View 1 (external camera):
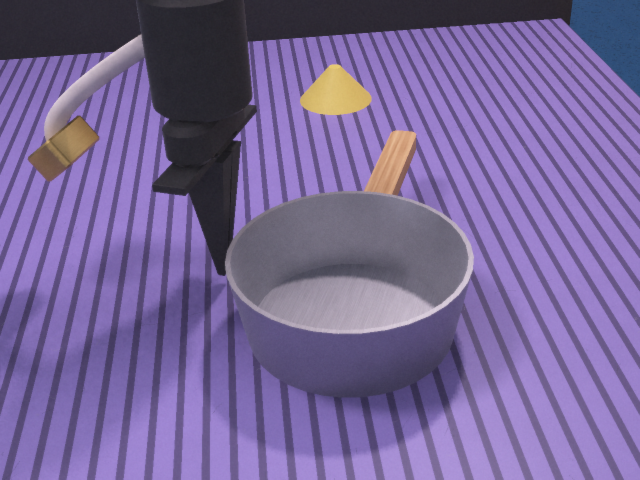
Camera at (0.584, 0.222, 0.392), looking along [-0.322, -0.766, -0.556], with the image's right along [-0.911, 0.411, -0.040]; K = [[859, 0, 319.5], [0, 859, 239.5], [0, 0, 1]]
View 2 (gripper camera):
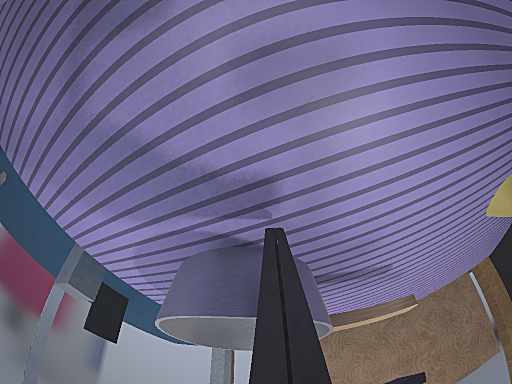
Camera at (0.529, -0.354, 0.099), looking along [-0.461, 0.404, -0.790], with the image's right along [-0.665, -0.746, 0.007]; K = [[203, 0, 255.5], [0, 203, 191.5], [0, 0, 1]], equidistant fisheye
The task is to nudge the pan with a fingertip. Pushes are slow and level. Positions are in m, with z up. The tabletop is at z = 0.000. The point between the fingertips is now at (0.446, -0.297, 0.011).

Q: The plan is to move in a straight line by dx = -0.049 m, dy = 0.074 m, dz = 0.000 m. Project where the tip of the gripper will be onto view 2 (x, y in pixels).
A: (244, 287)

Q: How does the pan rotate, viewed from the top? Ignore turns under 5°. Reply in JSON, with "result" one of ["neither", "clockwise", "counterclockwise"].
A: {"result": "counterclockwise"}

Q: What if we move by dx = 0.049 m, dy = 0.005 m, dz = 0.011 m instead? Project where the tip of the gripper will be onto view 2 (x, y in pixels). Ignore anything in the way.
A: (207, 203)
